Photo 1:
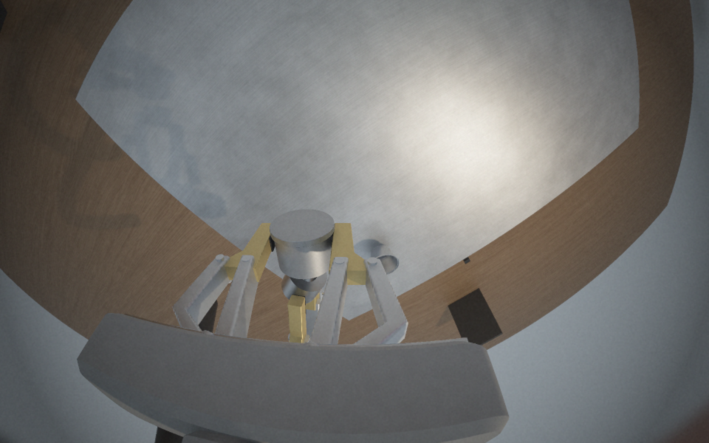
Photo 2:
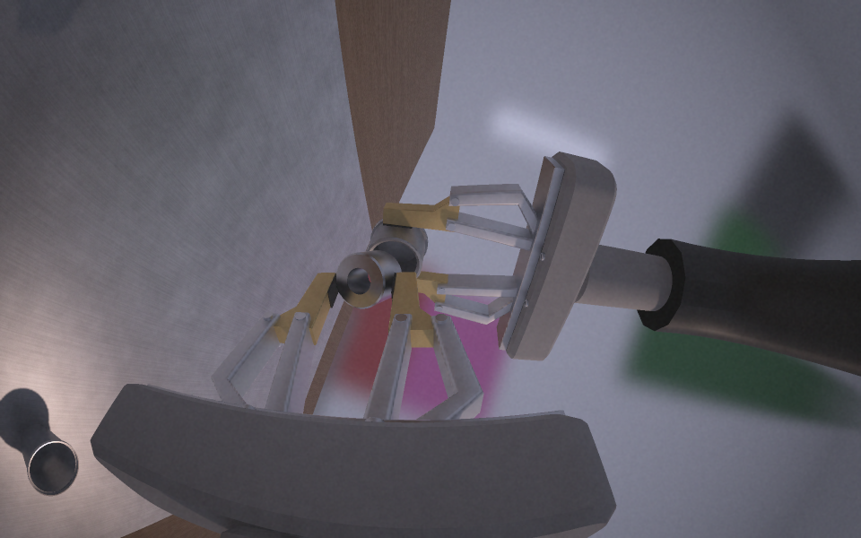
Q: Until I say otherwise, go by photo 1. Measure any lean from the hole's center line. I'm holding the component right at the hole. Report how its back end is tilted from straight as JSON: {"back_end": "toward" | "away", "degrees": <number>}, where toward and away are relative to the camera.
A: {"back_end": "away", "degrees": 22.3}
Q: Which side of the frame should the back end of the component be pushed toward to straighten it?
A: Right
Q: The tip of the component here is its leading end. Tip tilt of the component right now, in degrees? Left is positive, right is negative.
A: -21.0°
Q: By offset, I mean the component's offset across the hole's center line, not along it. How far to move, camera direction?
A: 5.5 mm toward the camera.
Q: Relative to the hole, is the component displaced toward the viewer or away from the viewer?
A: Away from the viewer
